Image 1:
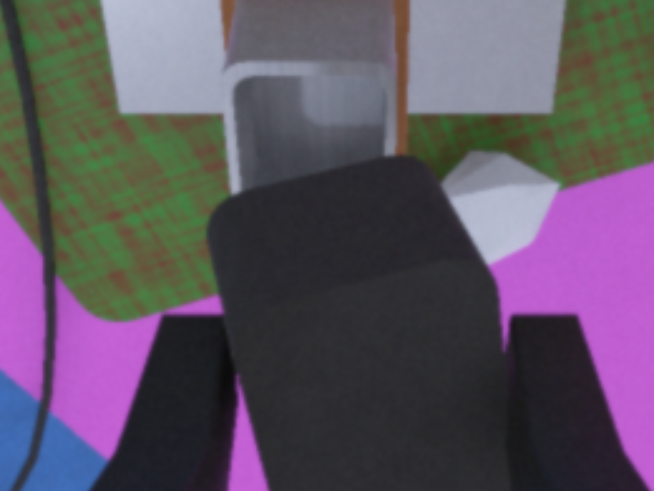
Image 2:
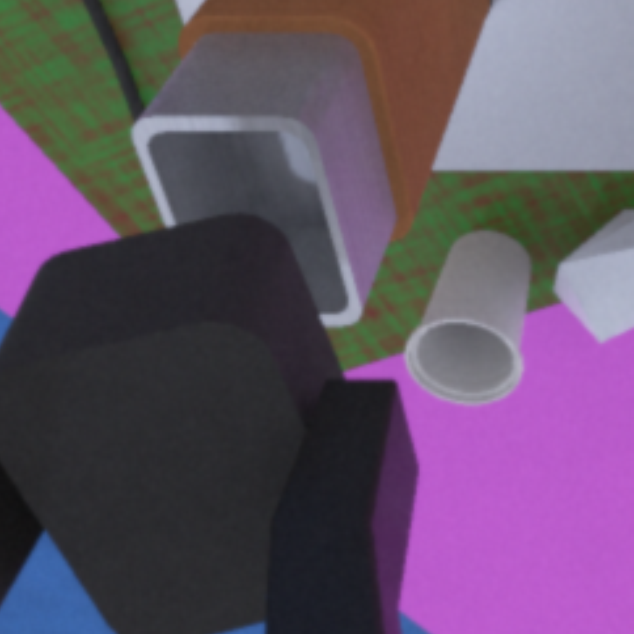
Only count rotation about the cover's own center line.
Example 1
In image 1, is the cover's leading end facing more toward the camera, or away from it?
away
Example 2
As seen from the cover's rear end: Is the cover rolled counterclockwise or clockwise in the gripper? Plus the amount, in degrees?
8 degrees counterclockwise
